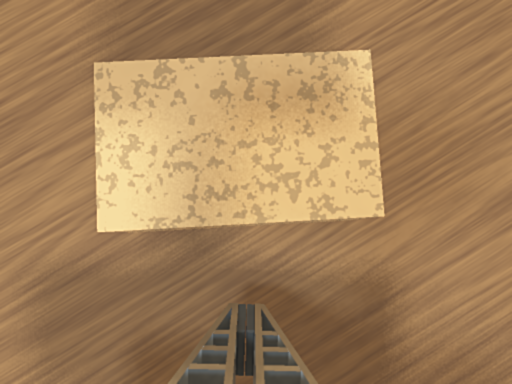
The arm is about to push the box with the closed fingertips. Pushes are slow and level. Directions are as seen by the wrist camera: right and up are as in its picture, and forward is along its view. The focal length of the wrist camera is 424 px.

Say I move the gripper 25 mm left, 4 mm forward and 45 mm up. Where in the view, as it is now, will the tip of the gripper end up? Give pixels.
(168, 180)

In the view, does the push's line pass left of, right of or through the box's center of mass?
Left of it

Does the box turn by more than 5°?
Yes
